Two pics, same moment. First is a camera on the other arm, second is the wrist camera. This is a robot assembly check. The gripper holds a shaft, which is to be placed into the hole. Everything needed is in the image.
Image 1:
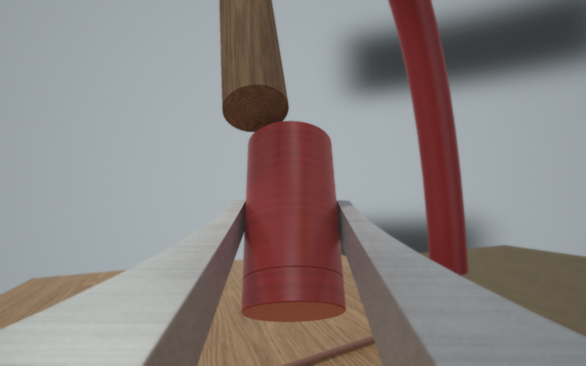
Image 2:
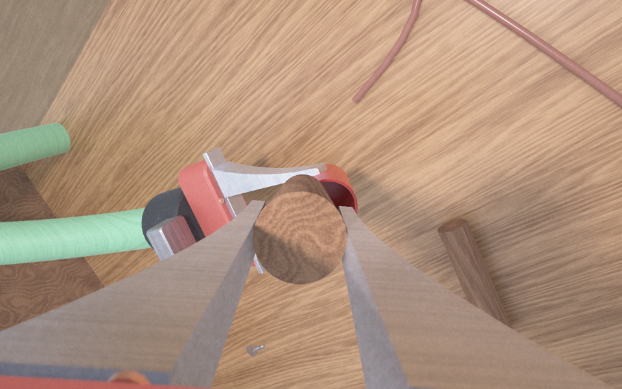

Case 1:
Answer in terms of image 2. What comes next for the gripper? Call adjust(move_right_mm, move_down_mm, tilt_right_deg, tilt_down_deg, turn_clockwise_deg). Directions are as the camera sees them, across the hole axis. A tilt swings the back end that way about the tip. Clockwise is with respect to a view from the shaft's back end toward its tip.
adjust(16.6, 8.8, -2, 7, 0)
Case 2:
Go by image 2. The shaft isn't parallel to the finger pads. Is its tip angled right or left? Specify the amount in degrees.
0°
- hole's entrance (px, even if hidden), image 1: (289, 146)
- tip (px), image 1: (255, 110)
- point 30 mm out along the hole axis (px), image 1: (288, 95)
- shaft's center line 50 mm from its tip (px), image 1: (249, 38)
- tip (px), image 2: (302, 197)
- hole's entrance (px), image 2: (328, 207)
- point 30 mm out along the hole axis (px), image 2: (330, 219)
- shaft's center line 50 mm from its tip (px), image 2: (301, 207)
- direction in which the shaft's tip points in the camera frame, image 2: [-0.01, -0.09, 1.00]
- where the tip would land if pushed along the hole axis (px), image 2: (303, 193)
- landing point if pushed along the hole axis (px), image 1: (255, 130)
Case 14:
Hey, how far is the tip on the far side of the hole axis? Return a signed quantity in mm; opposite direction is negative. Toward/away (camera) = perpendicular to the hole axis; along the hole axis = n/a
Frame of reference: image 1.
-11.4
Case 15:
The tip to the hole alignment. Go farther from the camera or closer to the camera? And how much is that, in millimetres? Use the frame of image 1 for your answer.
farther, 11.4 mm
